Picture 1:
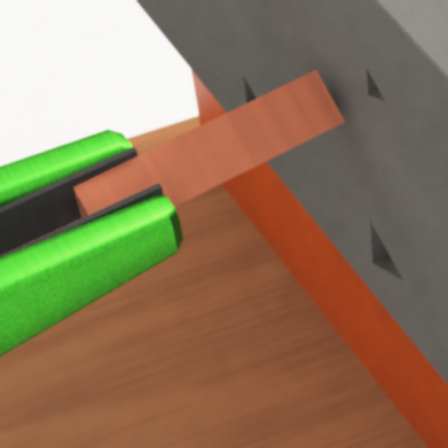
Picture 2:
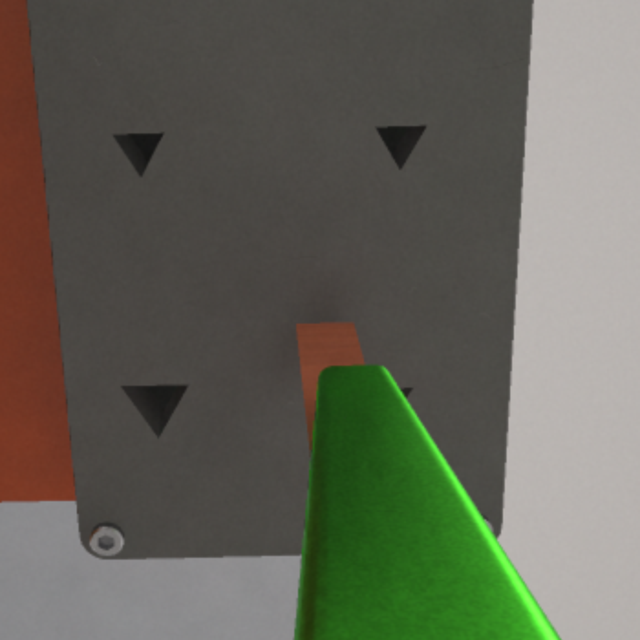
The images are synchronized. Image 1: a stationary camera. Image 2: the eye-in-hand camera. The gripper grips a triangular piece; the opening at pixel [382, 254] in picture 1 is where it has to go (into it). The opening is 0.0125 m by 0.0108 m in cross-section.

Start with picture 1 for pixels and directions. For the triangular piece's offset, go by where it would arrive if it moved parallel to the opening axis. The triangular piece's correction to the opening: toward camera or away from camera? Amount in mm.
Away from camera, 17.1 mm.
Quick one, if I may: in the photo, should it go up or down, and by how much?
Down, 28.6 mm
